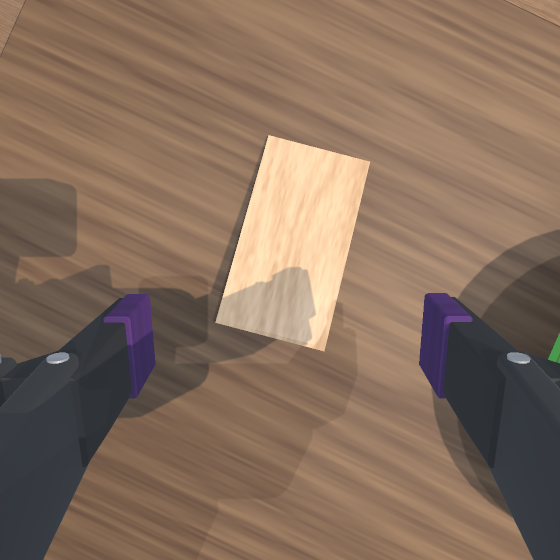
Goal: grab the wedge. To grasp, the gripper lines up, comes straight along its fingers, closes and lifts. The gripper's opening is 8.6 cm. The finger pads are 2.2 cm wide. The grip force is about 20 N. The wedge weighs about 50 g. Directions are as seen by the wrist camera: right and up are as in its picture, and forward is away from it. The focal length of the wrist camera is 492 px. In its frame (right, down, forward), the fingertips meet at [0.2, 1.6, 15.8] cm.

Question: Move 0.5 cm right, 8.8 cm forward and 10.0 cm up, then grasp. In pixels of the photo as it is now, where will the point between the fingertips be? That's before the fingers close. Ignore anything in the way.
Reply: [293, 113]

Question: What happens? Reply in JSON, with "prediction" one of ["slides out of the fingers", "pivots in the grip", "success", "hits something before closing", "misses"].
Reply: {"prediction": "misses"}
